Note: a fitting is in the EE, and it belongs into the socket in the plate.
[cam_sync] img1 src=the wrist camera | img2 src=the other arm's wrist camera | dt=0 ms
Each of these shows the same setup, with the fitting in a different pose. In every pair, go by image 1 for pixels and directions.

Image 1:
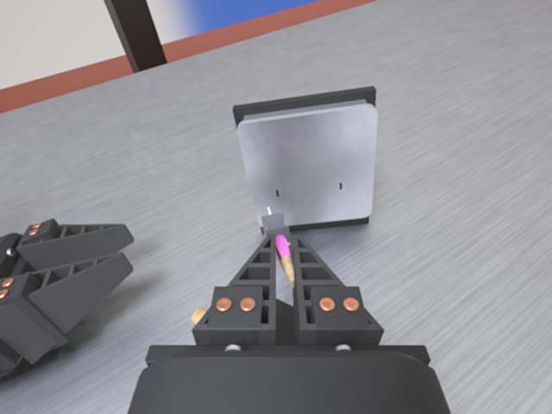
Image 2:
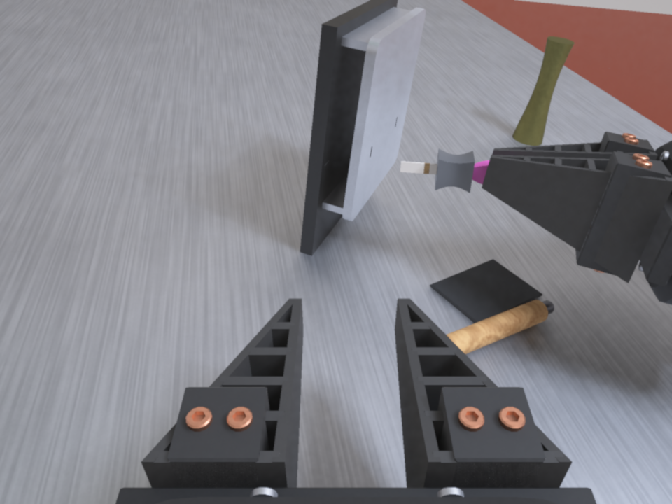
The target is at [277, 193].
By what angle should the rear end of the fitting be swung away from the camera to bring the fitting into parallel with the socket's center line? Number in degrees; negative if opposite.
8
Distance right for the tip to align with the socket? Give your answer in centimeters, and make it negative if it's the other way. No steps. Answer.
0.5
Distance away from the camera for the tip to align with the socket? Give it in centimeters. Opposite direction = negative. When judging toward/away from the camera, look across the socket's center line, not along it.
-0.1
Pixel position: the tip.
[268, 210]
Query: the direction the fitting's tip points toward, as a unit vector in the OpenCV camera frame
[-0.20, -0.52, 0.83]
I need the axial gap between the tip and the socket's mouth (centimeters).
1.5

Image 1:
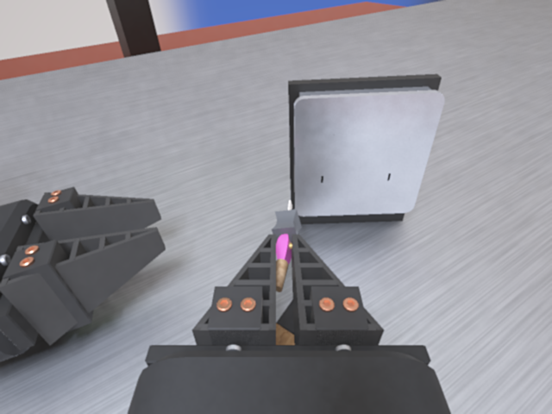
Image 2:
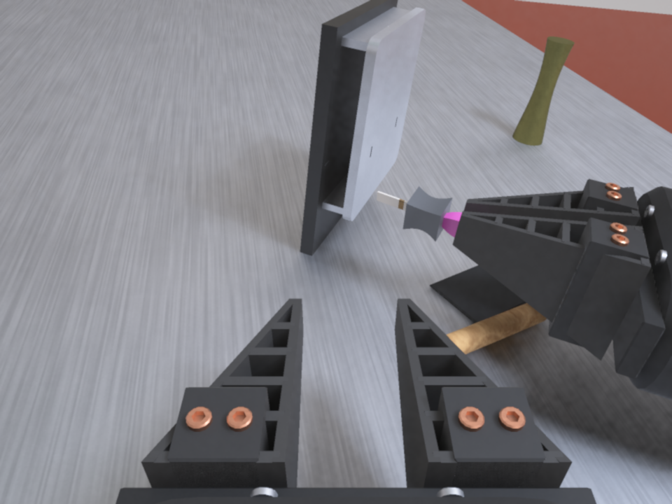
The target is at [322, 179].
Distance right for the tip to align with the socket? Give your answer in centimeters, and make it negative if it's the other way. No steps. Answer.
2.0
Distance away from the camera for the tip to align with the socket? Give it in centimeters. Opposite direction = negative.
-0.6
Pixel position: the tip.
[290, 203]
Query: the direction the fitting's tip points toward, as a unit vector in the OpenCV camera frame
[0.12, -0.63, 0.76]
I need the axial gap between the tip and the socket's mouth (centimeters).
1.0

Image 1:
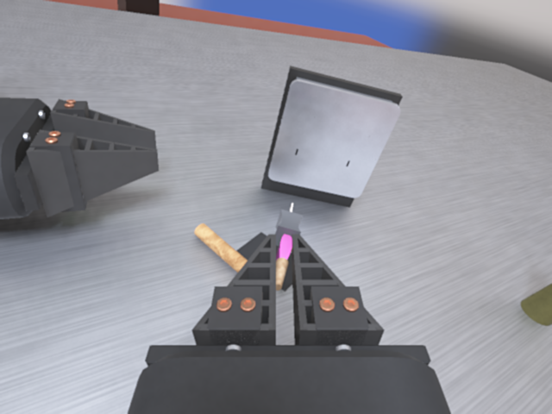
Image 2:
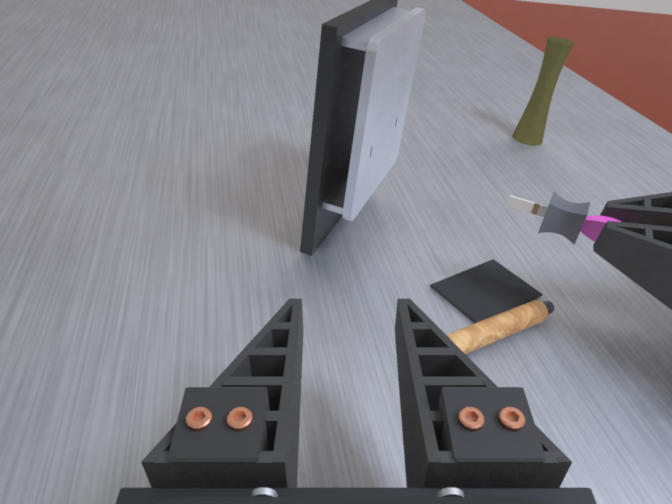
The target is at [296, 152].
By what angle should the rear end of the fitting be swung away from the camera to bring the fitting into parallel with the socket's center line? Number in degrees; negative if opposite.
2
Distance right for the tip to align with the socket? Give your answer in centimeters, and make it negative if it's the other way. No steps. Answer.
0.3
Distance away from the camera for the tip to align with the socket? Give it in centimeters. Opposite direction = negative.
-0.3
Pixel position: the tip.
[291, 205]
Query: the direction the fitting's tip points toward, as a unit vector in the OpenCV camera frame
[0.14, -0.59, 0.80]
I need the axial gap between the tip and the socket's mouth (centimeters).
5.9

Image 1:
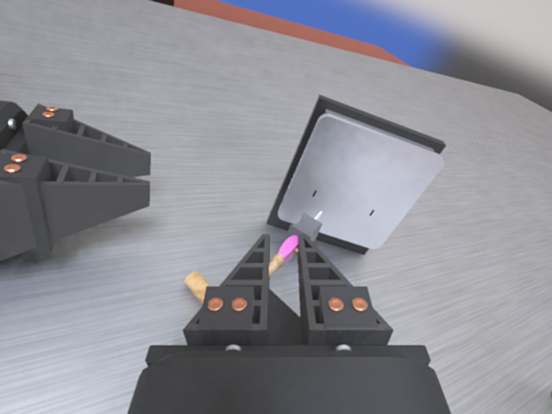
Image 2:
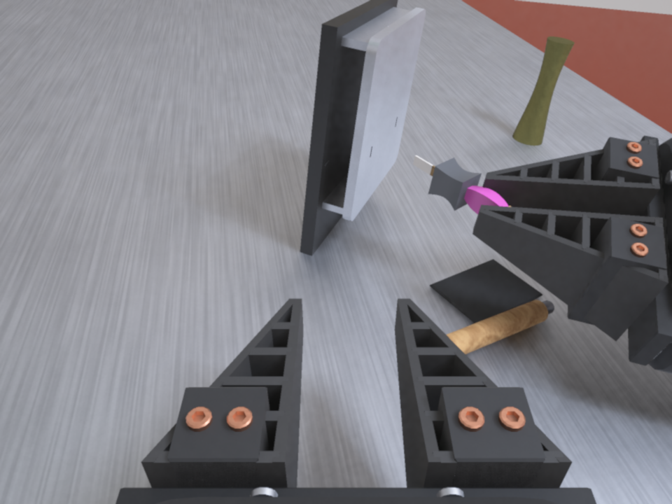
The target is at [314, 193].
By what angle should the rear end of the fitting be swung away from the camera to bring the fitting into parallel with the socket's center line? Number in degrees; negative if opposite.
8
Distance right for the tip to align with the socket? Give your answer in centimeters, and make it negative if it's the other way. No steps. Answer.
-0.4
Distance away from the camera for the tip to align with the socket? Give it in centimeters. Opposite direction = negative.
-0.2
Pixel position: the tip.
[320, 214]
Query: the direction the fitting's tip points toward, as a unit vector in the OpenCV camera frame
[0.52, -0.45, 0.72]
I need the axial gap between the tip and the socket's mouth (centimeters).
1.8
